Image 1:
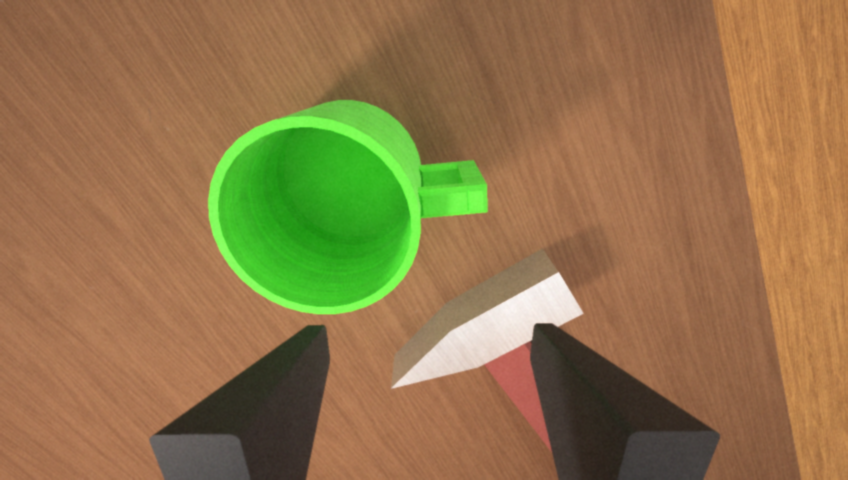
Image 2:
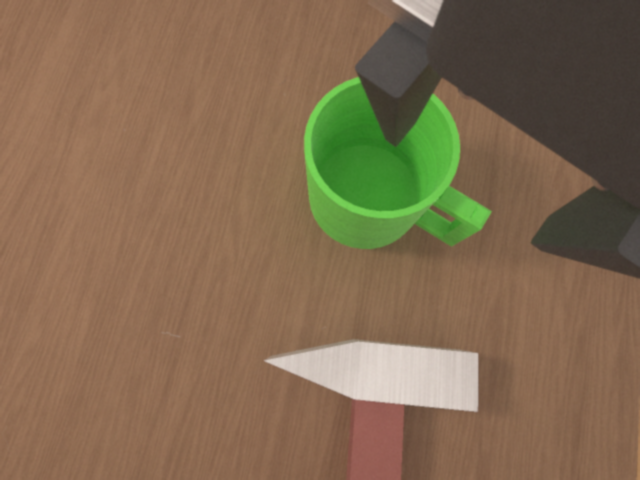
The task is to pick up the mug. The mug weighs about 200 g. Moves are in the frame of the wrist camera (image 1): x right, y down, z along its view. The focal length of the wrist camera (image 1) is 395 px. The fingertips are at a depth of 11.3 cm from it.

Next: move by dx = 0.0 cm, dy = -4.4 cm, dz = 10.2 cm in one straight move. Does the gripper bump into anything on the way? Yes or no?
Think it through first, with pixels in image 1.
Path of the gripper's tip: [429, 342] to [427, 212]
Height above the table: 12.9 cm to 1.8 cm
After 8.3 cm, a finger hits the mug at [357, 300].
Answer: Yes
